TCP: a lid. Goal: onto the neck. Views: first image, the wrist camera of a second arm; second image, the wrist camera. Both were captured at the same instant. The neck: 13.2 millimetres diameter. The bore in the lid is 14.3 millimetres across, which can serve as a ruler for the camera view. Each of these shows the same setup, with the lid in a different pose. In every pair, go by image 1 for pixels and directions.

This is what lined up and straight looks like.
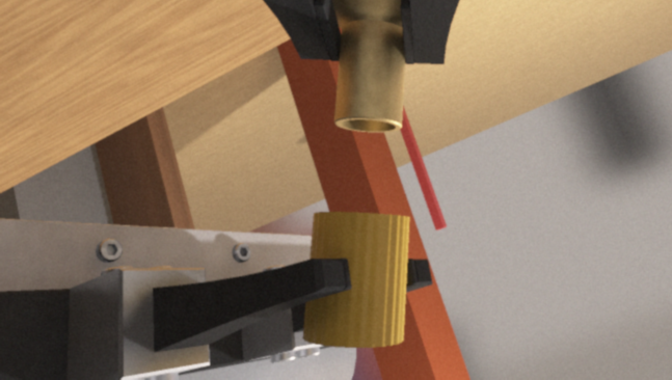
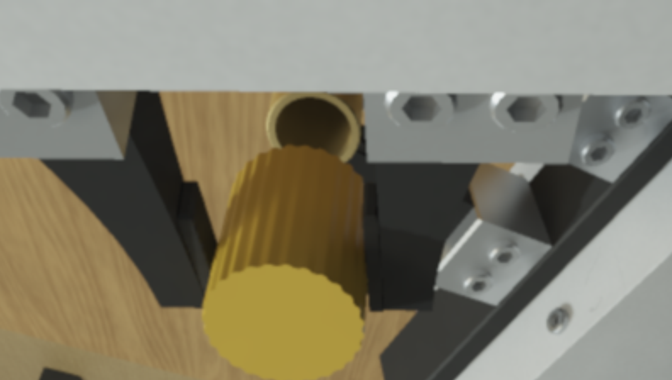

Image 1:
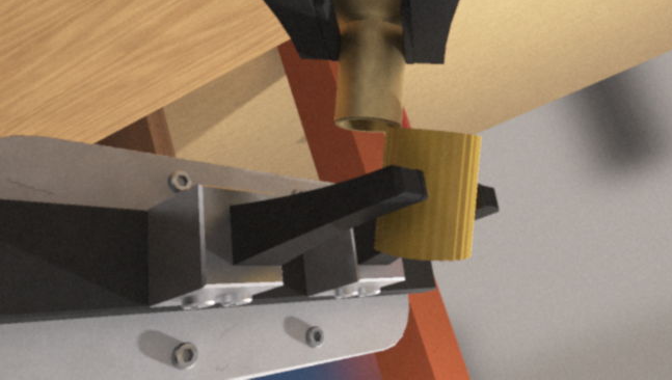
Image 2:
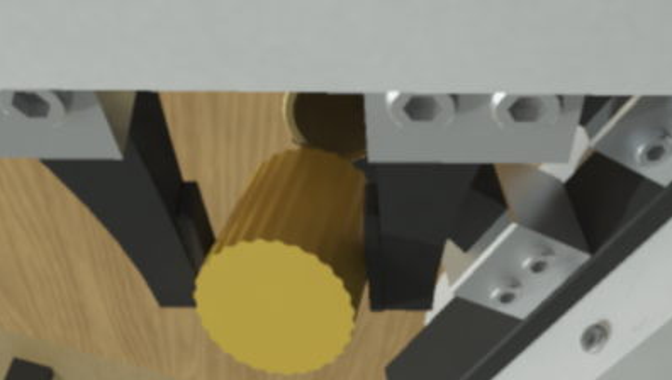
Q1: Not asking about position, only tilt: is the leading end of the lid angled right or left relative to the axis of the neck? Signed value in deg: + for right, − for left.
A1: +2
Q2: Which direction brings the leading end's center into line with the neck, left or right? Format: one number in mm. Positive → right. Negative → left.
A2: -12.5
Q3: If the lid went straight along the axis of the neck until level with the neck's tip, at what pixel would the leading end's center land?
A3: [433, 123]

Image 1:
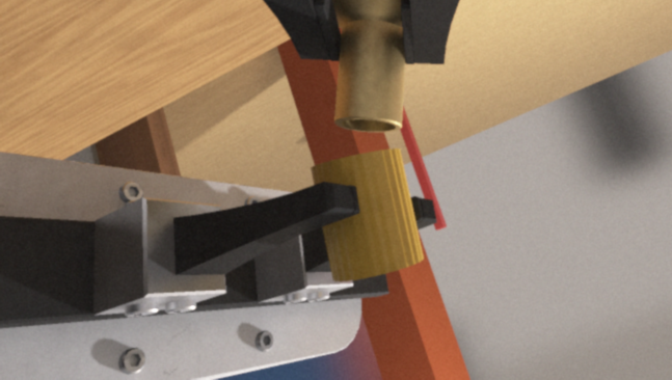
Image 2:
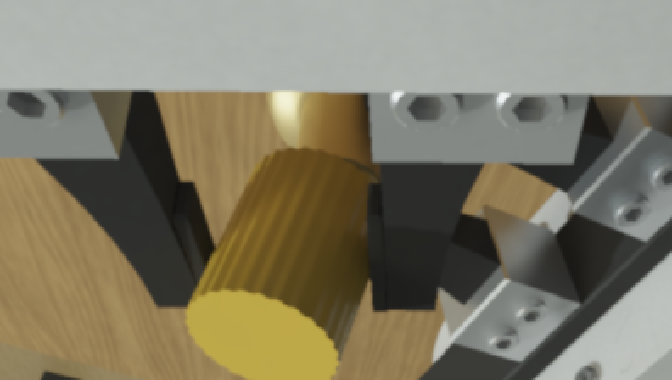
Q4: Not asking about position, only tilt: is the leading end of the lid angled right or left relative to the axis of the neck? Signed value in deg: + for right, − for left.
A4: -16
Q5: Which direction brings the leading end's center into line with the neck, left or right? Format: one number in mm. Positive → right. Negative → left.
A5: +2.0
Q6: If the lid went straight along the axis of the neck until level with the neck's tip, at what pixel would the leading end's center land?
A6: [358, 129]

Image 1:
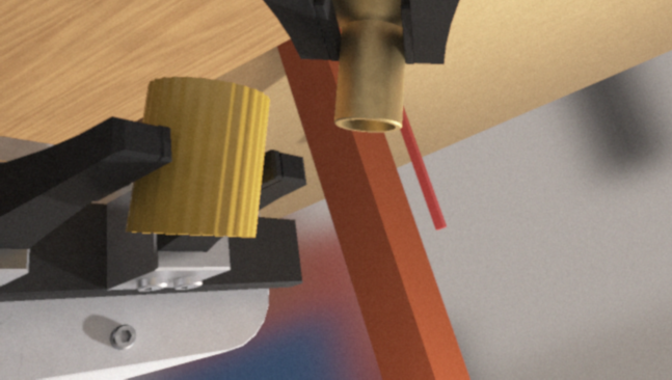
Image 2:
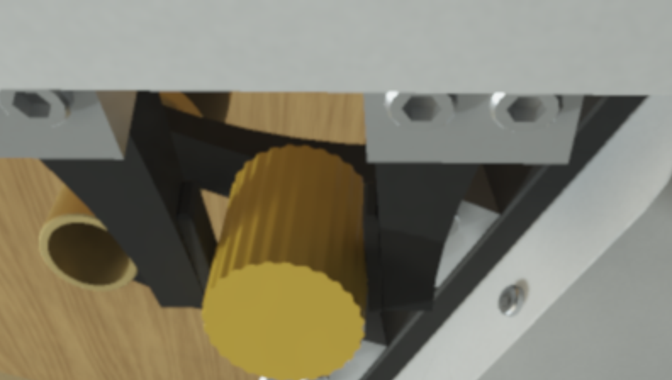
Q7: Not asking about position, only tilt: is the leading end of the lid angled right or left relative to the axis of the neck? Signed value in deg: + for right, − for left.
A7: 0
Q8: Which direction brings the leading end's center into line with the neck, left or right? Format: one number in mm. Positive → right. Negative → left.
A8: +27.1
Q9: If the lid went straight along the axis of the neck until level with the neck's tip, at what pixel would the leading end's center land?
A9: [211, 92]
